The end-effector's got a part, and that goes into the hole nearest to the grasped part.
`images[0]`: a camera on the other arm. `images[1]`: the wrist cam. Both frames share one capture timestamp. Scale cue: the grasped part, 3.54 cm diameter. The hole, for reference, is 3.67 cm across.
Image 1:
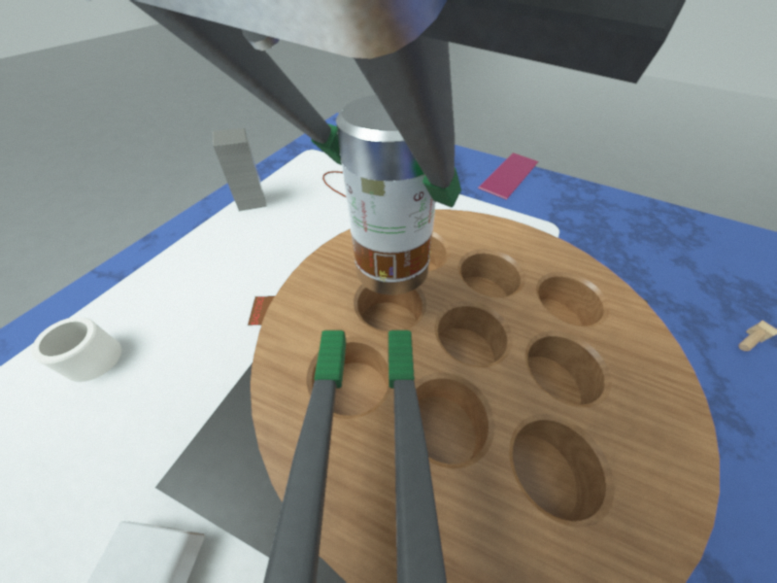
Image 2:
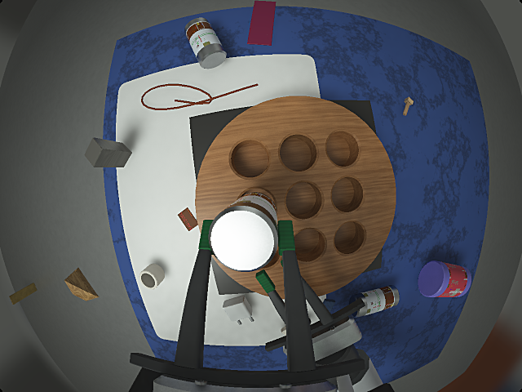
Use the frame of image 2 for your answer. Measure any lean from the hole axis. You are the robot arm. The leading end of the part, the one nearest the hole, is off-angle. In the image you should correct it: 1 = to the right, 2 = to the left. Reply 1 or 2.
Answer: 2
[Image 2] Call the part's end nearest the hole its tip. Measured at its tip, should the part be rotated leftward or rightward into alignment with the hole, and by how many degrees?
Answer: Leftward, 4°
